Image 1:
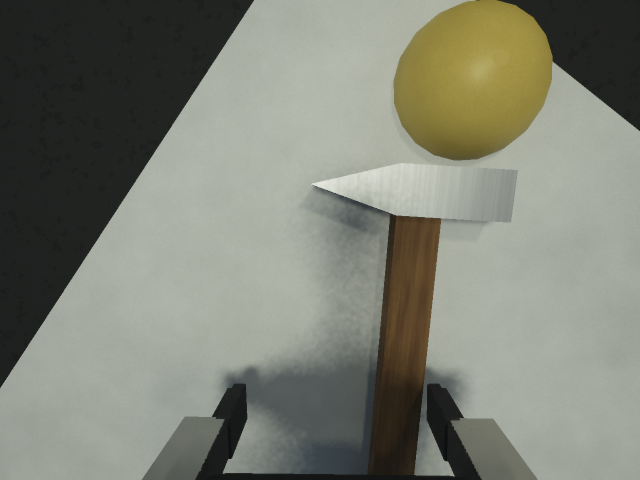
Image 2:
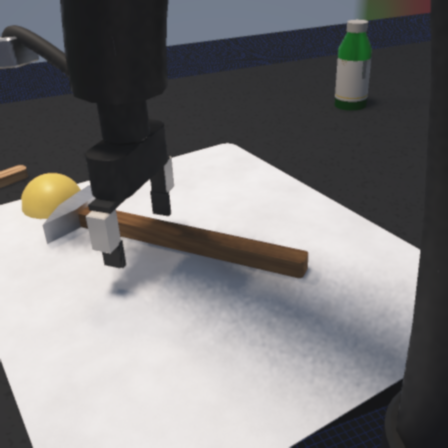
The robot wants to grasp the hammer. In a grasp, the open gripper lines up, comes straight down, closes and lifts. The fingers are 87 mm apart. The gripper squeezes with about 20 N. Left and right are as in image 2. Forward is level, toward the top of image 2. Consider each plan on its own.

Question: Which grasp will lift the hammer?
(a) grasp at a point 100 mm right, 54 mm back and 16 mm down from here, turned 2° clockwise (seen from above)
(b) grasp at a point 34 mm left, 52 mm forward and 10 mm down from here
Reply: (b)

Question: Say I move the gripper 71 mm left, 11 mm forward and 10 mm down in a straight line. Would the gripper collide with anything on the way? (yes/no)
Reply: yes

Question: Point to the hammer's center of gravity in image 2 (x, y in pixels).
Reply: (93, 214)

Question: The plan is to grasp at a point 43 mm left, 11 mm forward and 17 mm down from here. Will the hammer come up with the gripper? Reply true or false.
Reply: false

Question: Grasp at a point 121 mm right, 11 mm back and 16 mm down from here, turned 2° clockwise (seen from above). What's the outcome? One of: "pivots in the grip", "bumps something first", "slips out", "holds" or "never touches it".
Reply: pivots in the grip

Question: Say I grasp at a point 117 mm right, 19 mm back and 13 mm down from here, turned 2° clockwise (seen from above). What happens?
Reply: It swings in the fingers, since they grip too far from its center of mass.

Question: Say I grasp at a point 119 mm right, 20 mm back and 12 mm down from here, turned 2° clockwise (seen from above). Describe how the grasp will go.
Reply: It swings in the fingers, since they grip too far from its center of mass.

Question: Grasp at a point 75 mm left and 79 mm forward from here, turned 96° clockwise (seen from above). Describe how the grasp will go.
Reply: A finger hits the dome on the way in.

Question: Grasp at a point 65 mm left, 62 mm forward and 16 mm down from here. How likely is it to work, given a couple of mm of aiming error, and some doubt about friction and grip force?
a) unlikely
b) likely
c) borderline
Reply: c
